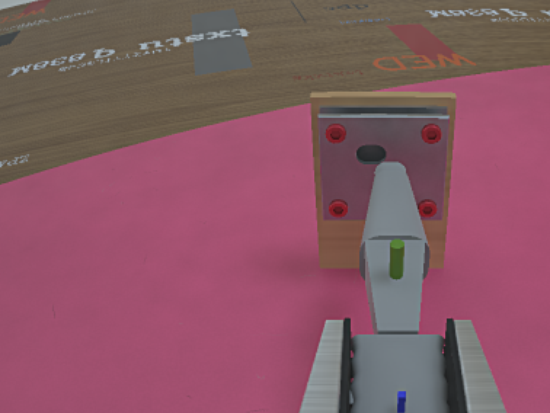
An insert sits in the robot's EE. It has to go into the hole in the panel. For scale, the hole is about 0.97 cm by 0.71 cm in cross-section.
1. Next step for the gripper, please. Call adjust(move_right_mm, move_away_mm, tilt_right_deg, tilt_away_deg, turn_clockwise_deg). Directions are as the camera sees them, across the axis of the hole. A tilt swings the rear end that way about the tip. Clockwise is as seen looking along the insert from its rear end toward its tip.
adjust(-5.9, -0.3, 0, -5, 0)
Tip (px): [390, 170]
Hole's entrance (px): [371, 154]
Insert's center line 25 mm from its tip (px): [392, 221]
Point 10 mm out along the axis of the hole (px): [371, 169]
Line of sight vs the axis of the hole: 27.3 degrees
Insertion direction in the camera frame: [0.00, -0.67, 0.74]
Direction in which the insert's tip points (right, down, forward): [0.00, -0.74, 0.68]
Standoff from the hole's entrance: 10.5 mm
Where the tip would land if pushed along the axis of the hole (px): [389, 155]
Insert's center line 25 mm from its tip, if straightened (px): [392, 214]
